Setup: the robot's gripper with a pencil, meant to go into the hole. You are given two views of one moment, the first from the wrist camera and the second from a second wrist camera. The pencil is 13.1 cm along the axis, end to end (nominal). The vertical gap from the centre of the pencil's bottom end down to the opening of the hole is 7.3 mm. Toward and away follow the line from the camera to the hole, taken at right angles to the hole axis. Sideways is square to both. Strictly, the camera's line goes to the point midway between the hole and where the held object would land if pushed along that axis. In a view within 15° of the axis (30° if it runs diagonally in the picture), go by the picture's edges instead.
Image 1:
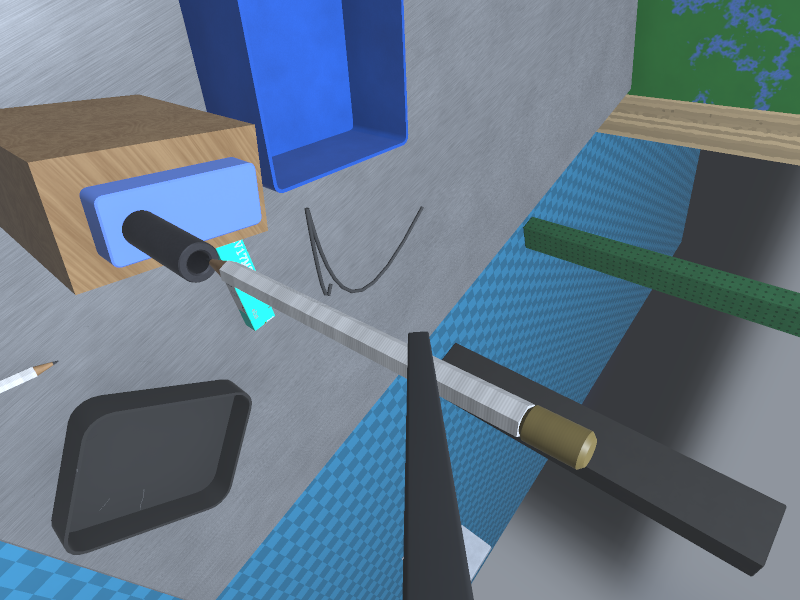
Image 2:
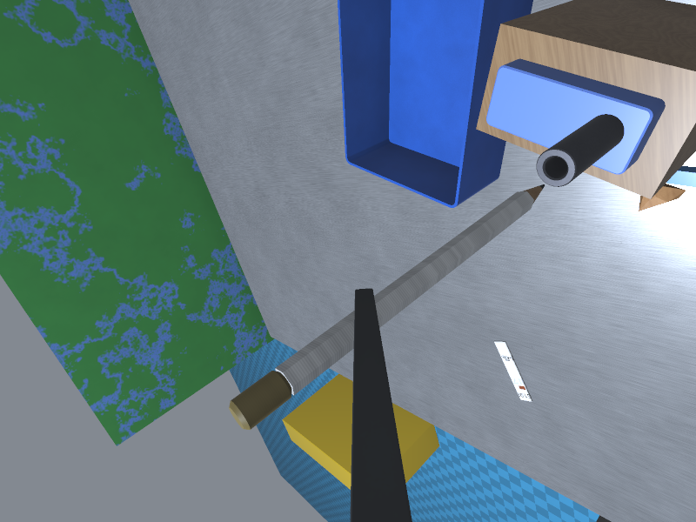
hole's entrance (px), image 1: (199, 262)
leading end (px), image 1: (206, 259)
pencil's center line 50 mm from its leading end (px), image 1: (303, 308)
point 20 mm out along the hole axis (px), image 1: (231, 281)
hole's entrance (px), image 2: (555, 168)
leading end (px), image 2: (543, 185)
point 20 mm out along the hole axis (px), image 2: (527, 188)
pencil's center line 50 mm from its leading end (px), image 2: (461, 247)
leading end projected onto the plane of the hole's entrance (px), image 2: (553, 178)
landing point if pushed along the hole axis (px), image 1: (195, 253)
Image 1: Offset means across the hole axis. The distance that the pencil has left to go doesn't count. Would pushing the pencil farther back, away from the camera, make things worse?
No
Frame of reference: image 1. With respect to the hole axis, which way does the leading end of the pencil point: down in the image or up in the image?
down
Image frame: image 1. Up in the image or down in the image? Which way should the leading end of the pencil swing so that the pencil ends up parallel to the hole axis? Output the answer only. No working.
up
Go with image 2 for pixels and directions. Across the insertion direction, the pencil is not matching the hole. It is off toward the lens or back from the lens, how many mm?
Back from the lens, 3.1 mm.
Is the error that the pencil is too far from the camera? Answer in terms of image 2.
Yes
